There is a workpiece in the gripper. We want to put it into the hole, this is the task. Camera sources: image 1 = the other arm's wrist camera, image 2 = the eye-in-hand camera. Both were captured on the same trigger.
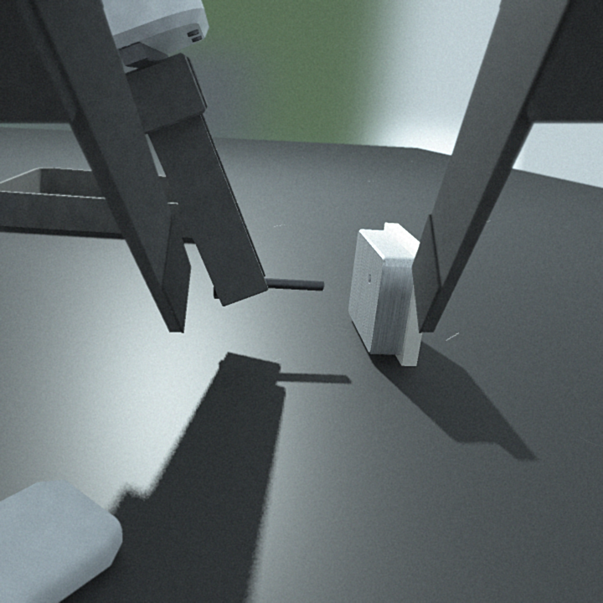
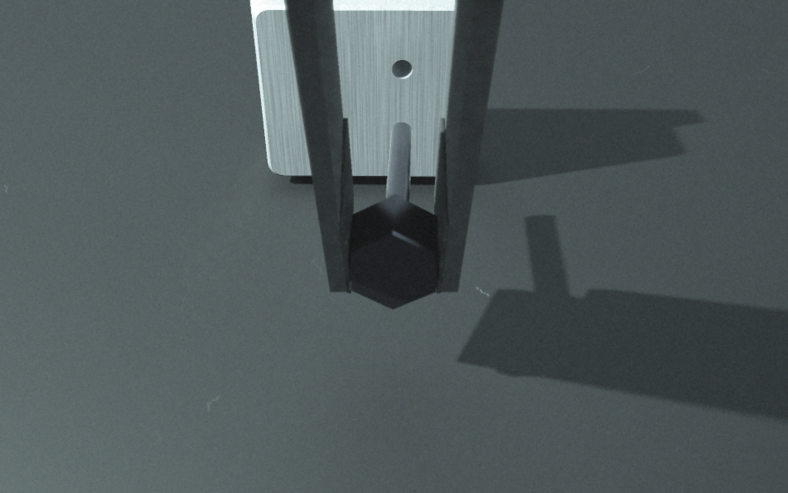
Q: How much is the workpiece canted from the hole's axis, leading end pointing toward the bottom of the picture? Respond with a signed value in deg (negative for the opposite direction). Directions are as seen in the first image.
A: 1
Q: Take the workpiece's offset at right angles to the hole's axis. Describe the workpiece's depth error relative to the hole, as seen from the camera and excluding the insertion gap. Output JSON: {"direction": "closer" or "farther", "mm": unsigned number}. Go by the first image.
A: {"direction": "farther", "mm": 1.6}
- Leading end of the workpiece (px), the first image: (323, 286)
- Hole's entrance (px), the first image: (369, 278)
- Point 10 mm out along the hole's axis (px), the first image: (350, 277)
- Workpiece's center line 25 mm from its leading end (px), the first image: (274, 283)
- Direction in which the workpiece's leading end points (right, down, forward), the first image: [0.99, 0.05, 0.11]
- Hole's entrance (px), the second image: (402, 69)
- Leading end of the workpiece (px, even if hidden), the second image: (401, 130)
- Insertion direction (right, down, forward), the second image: [0.01, -0.61, 0.79]
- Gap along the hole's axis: 23.3 mm
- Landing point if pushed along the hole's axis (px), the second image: (402, 86)
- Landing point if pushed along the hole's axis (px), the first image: (368, 288)
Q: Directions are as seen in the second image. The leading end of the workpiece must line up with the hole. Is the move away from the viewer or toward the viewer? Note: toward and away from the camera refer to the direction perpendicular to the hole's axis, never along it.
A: Toward
